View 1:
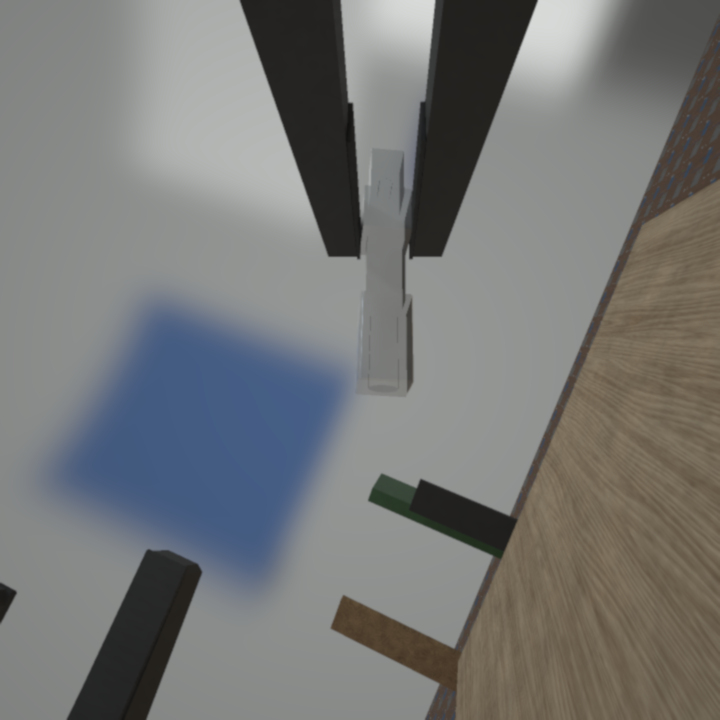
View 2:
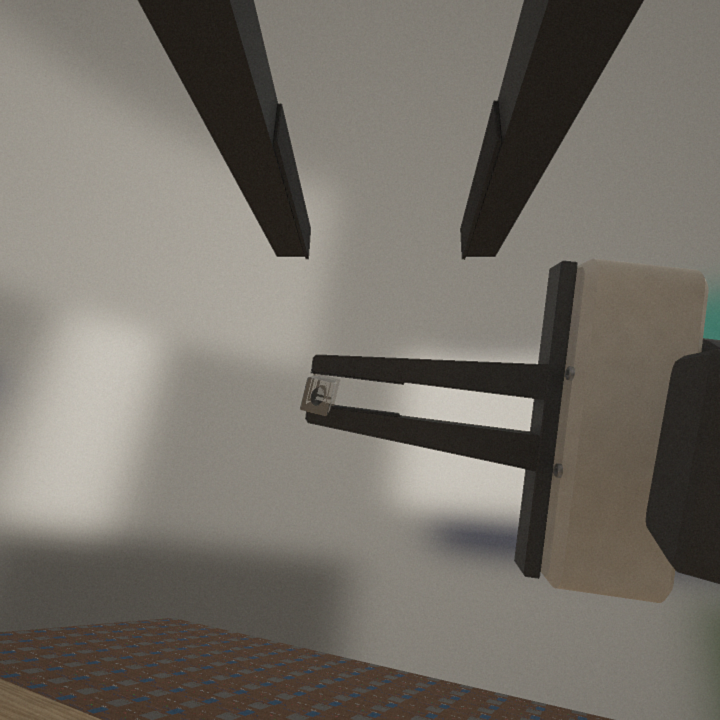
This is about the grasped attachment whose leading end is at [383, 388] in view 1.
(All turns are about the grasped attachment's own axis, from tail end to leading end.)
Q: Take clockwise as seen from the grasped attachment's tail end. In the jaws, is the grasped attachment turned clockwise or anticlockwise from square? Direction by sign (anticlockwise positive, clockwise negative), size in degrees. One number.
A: 7
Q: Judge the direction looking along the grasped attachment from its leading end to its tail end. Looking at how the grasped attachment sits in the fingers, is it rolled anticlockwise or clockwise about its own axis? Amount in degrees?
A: Clockwise, 7 degrees
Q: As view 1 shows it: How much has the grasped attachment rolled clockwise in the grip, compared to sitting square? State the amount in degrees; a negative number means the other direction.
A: 7
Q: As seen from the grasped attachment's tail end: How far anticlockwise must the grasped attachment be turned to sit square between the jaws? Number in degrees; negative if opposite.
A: -7
